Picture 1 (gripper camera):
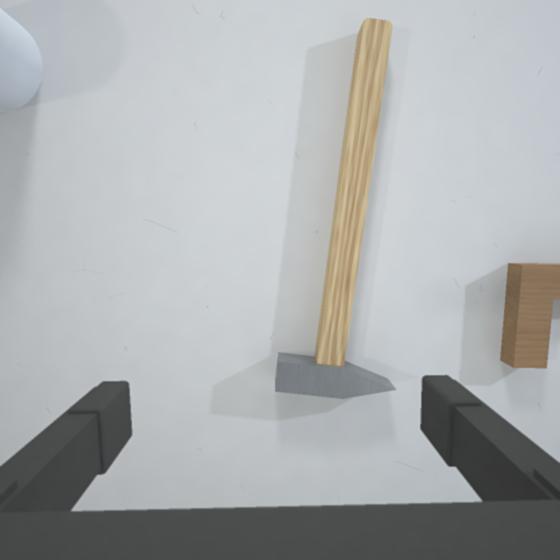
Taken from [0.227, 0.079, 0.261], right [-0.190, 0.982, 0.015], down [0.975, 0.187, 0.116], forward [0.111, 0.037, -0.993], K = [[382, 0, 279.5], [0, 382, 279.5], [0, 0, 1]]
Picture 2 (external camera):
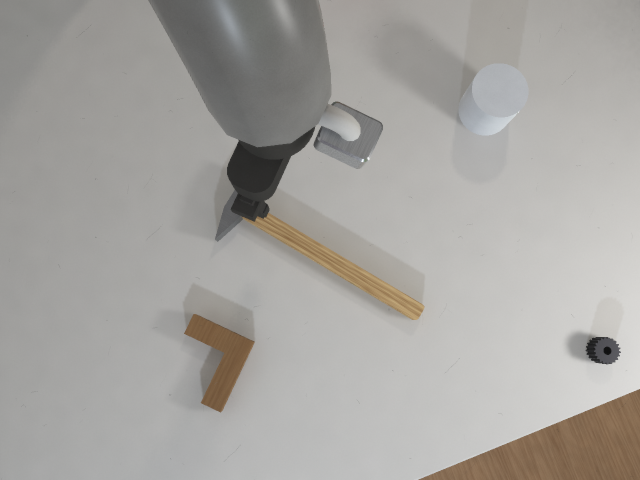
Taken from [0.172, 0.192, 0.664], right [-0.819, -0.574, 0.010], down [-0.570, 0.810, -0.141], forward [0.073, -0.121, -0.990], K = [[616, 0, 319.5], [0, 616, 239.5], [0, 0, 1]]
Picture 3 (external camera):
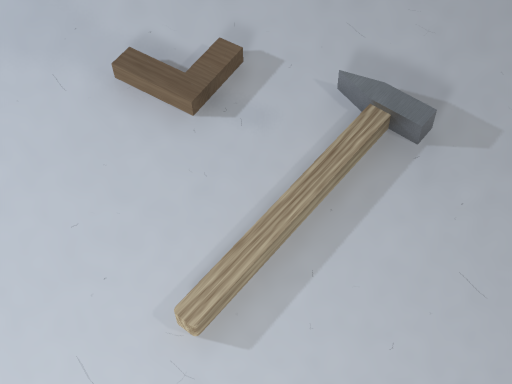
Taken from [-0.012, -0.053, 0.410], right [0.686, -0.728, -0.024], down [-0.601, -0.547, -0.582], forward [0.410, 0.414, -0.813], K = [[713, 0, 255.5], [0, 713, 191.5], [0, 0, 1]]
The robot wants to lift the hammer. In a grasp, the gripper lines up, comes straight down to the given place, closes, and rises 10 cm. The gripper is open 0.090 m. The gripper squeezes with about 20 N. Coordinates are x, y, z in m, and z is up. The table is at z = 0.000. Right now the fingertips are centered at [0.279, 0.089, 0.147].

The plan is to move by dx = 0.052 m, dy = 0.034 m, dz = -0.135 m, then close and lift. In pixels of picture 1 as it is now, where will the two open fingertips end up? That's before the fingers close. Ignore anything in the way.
[243, 400] and [375, 397]

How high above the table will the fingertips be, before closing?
0.012 m

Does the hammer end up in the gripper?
No
